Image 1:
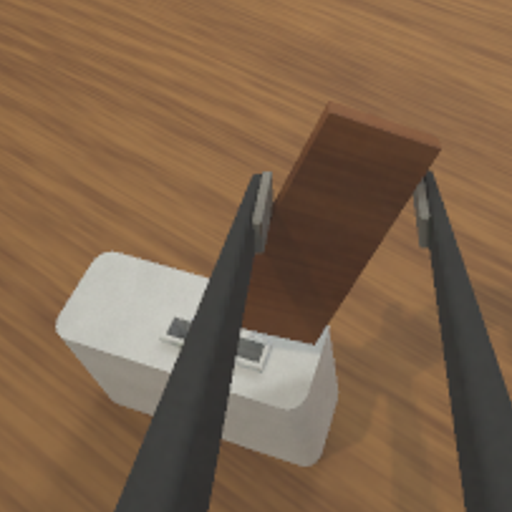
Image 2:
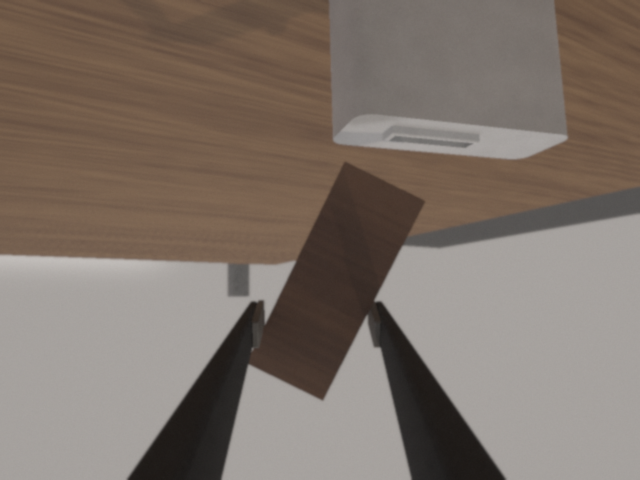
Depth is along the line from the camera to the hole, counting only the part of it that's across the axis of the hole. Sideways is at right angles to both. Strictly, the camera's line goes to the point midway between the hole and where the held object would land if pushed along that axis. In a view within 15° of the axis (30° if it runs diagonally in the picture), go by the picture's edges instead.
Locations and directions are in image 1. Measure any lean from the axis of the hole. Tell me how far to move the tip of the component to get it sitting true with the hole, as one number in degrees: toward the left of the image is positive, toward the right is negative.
-31°

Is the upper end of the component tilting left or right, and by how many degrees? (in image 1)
Right, 31 degrees

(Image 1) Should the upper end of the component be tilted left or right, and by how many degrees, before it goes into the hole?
Left, 31 degrees

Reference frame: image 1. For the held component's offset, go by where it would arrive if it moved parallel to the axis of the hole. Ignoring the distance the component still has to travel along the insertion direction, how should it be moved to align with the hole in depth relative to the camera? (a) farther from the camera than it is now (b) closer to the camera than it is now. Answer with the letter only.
a

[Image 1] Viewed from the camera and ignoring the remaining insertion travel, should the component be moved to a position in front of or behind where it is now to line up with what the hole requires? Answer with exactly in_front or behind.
behind

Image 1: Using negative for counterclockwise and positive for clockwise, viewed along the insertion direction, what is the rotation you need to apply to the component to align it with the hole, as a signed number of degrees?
+18°

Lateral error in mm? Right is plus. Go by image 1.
14.2 mm

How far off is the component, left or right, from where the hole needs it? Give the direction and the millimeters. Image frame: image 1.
14.2 mm right

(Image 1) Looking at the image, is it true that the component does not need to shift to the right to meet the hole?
Yes
